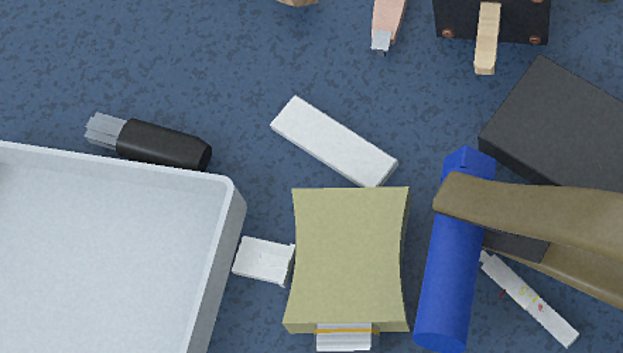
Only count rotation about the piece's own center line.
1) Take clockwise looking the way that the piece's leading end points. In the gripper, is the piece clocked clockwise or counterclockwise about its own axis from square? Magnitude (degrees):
Counterclockwise, 28.4 degrees

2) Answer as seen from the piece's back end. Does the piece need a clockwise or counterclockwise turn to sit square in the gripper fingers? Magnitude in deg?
Clockwise, 28.4 degrees

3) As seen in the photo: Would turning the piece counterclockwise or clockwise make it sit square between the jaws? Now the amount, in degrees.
Clockwise, 28.4 degrees
